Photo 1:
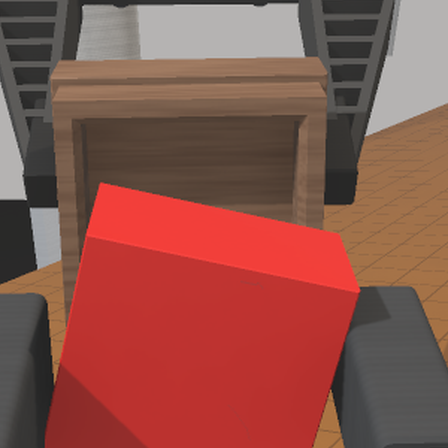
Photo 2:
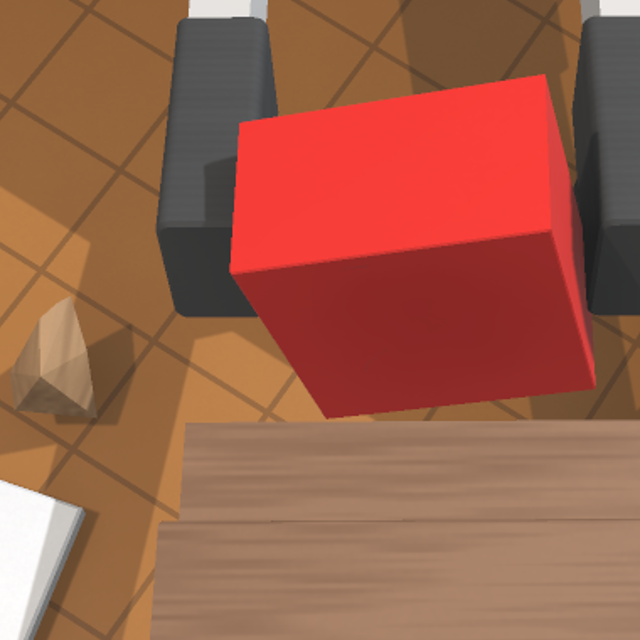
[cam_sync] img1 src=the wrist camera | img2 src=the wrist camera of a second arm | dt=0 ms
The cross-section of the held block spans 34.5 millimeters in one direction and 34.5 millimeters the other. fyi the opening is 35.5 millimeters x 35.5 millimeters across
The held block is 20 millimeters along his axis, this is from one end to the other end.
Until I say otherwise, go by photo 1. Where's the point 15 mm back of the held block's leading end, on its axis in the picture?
(193, 366)
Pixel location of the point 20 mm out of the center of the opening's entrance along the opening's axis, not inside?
(193, 275)
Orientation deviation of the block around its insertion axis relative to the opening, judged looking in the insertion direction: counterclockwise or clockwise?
clockwise
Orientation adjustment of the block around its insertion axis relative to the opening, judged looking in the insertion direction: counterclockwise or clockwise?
counterclockwise
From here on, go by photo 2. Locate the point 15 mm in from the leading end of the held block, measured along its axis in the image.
(425, 226)
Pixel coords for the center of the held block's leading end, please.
(425, 336)
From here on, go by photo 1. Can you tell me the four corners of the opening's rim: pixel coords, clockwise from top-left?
(80, 126), (300, 122), (296, 320), (90, 325)
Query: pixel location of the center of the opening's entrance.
(192, 227)
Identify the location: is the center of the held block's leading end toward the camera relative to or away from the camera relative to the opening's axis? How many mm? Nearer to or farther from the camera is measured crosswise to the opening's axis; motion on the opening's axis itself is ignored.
4.3 mm away
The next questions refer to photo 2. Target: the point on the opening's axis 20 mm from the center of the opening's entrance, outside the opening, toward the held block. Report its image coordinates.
(425, 353)
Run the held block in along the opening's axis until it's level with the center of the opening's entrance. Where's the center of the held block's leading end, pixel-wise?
(427, 536)
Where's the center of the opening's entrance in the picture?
(427, 519)
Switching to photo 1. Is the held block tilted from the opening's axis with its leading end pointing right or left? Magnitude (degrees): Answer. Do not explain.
0.6° right
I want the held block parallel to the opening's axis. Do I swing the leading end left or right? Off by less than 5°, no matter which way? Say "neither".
neither
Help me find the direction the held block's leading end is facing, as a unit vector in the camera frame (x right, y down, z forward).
[-0.02, -0.32, 0.95]
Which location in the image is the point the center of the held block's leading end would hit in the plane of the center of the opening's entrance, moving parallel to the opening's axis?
(192, 250)
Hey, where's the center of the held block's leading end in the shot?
(193, 316)
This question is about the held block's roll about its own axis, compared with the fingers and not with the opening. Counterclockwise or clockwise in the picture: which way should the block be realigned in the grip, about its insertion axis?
counterclockwise
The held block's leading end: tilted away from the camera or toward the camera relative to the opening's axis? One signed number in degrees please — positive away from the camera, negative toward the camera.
0.4
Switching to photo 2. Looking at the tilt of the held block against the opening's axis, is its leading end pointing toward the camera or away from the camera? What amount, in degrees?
0.4° away
